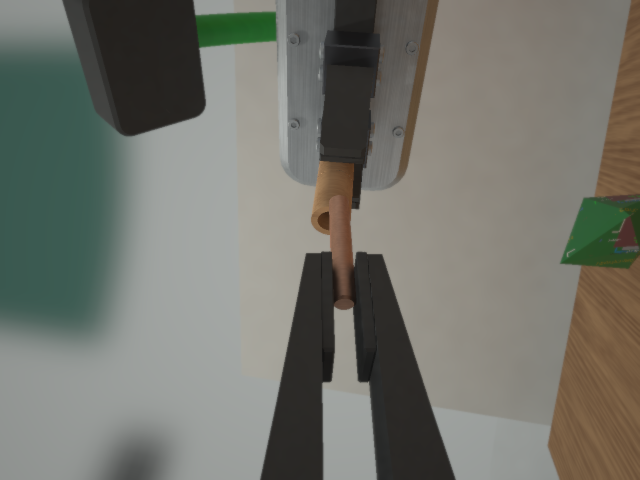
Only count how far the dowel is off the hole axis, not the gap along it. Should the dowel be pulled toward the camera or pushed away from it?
pushed
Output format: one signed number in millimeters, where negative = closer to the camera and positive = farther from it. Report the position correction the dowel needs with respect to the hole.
8.0
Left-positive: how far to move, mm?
1.5 mm
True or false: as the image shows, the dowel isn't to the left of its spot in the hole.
True
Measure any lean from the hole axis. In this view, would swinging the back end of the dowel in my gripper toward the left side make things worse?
No
